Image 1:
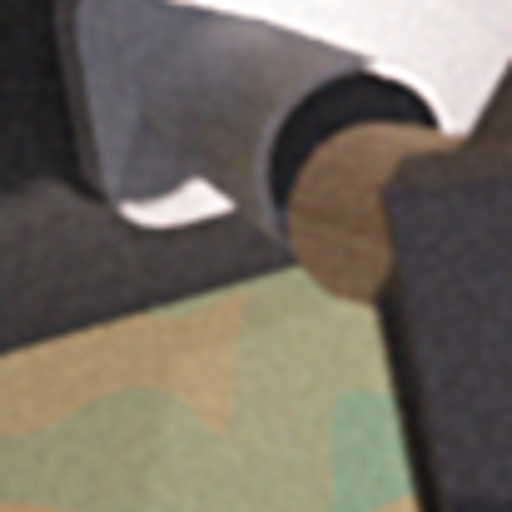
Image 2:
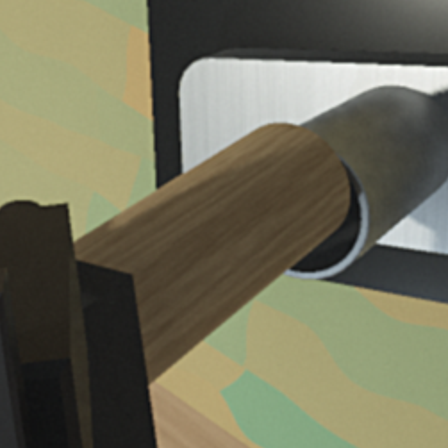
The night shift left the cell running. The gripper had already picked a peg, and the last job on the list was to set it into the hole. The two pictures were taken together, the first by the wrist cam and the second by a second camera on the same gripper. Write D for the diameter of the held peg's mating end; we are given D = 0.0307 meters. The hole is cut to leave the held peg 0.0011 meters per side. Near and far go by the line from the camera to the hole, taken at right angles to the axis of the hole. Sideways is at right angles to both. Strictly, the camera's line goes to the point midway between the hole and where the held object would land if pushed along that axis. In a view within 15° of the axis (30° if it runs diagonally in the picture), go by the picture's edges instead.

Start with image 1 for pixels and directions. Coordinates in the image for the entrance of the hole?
x=361, y=163
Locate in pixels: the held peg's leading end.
x=369, y=212
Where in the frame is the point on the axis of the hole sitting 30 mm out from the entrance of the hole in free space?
x=436, y=203
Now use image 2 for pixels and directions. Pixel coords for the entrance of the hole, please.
x=296, y=209
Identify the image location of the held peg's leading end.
x=294, y=179
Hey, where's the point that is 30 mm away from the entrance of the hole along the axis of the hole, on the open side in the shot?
x=238, y=248
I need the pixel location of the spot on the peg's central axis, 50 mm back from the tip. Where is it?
x=171, y=268
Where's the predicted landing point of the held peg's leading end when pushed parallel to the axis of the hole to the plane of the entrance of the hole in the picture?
x=297, y=177
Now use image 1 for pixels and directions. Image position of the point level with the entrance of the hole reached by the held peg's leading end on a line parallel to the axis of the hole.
x=364, y=209
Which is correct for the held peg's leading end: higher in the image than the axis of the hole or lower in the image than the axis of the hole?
lower
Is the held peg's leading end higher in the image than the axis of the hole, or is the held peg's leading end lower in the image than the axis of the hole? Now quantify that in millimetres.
lower, 6 mm
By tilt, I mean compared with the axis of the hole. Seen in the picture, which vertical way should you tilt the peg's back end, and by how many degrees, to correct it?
Down, 8.6°
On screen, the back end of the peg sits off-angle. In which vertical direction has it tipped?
Up
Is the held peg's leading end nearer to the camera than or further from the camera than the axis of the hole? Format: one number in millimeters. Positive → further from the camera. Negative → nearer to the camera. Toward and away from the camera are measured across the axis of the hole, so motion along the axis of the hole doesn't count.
+5
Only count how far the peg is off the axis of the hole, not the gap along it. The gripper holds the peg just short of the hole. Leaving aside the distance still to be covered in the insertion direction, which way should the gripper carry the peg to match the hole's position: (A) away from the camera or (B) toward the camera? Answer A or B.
B
